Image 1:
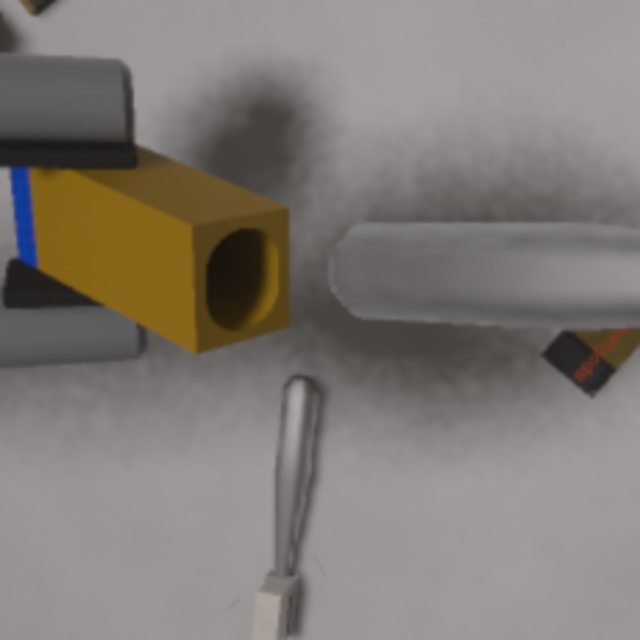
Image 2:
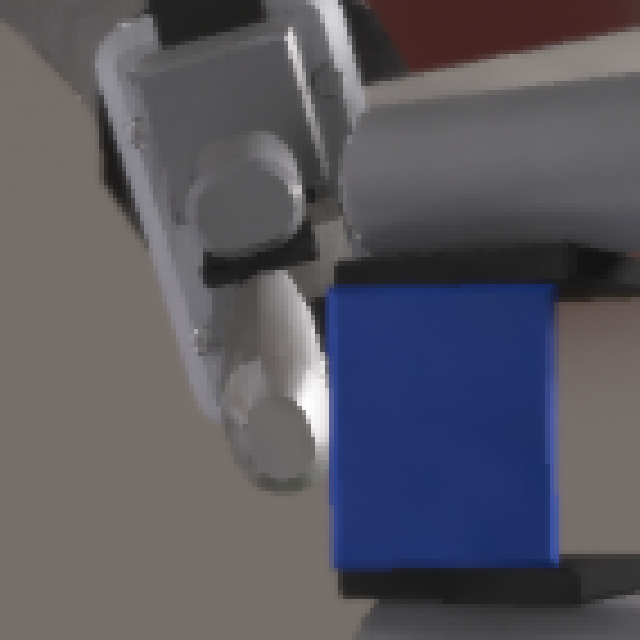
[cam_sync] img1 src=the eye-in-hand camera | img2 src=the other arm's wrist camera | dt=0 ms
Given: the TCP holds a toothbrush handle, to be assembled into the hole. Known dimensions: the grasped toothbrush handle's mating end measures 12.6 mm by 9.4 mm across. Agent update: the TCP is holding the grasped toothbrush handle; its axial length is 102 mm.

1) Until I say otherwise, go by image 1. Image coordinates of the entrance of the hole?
(243, 279)

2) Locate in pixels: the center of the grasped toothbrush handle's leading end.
(345, 270)

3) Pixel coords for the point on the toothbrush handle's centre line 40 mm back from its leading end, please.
(591, 276)

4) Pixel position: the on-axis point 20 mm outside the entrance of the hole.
(350, 331)

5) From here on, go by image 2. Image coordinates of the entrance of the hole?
(426, 434)

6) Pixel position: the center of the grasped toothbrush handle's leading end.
(280, 437)

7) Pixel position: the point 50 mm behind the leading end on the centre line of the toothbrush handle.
(271, 321)

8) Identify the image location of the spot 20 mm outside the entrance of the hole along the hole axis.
(421, 436)

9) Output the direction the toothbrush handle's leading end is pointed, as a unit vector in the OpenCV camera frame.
[0.06, 0.31, -0.95]

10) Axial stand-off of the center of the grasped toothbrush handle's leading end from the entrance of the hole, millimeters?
4 mm

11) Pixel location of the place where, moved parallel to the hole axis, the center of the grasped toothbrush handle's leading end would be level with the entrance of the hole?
(277, 437)

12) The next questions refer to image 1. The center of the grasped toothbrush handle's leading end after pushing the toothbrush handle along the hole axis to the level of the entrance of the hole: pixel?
(323, 260)

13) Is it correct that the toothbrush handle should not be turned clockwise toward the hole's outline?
Yes

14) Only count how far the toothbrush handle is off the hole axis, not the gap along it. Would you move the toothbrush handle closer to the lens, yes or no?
Yes

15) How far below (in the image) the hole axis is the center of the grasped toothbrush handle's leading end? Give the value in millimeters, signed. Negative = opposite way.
-7

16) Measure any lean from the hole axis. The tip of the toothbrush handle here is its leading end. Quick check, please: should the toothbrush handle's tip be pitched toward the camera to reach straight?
Yes

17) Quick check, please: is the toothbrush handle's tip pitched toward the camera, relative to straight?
No
